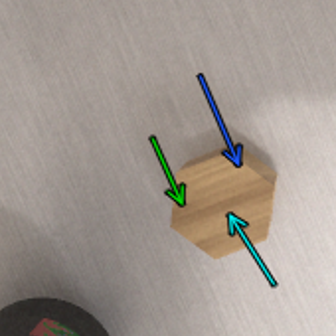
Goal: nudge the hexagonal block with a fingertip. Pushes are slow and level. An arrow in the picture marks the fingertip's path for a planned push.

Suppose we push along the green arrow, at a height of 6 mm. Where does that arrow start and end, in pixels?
From (152, 138) to (181, 203)

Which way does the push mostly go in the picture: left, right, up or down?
down

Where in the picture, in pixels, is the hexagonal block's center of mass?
(225, 199)

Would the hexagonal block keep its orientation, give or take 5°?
No
